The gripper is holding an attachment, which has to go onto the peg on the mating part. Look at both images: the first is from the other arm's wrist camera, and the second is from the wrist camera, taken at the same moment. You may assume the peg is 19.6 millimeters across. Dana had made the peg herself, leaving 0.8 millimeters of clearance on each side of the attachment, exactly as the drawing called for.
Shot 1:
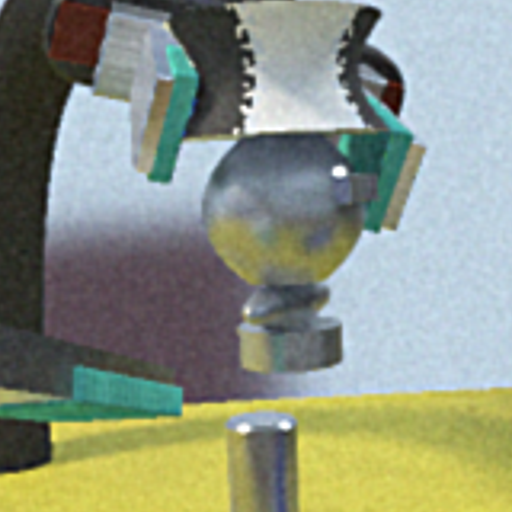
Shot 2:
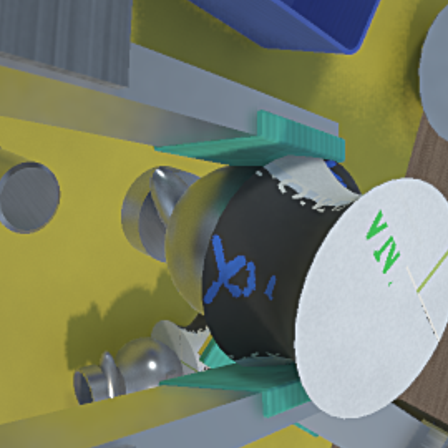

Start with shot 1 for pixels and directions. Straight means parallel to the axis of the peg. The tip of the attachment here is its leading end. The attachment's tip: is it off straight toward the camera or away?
Away, by 3°.

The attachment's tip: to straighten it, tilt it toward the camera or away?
Toward, by 3°.

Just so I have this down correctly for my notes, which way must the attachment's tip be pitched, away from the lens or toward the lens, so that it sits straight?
Toward

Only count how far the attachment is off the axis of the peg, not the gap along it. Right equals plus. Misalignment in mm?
8.5 mm

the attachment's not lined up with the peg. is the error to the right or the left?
to the right

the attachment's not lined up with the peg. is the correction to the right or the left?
to the left

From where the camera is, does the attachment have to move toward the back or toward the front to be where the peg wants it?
back

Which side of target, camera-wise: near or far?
Near.

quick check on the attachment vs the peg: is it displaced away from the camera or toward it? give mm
toward the camera, 28.5 mm
